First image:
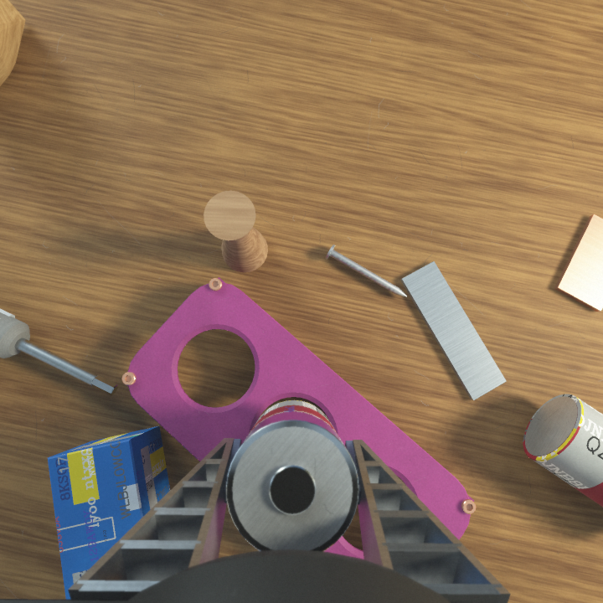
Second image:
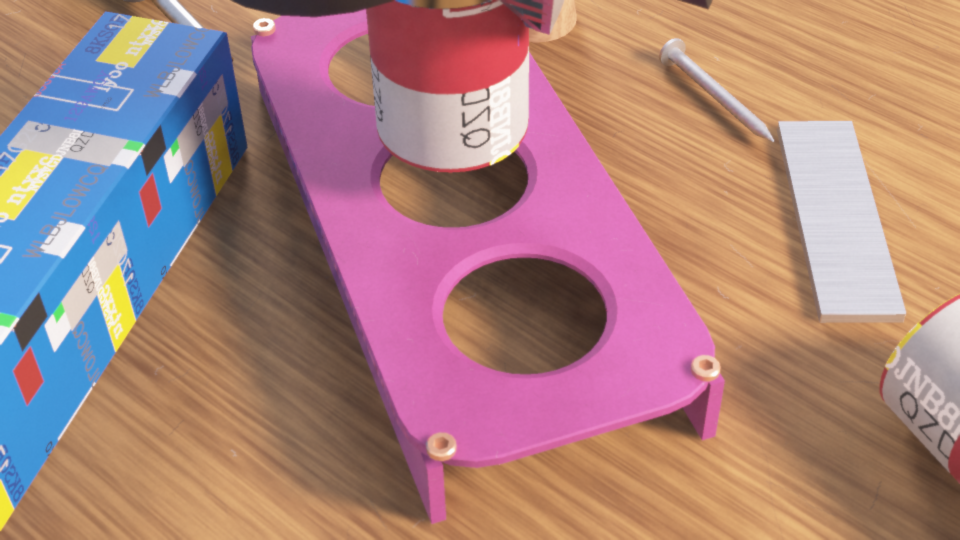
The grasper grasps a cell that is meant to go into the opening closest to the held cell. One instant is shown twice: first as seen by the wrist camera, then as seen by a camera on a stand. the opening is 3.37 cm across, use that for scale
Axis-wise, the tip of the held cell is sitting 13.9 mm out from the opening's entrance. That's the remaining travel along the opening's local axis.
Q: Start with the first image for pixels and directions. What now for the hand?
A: It's lined up and straight, so guide it straight in.
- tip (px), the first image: (293, 443)
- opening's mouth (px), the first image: (293, 438)
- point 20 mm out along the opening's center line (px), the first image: (293, 447)
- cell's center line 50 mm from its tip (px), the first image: (292, 477)
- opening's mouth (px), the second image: (453, 172)
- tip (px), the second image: (452, 123)
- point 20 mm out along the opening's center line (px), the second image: (450, 102)
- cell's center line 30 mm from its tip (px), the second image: (447, 8)
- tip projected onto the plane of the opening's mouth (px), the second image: (454, 171)
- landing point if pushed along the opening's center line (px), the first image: (293, 437)
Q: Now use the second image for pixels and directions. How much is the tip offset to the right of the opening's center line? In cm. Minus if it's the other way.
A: 0.02
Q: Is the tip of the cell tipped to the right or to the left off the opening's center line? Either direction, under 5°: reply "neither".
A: neither
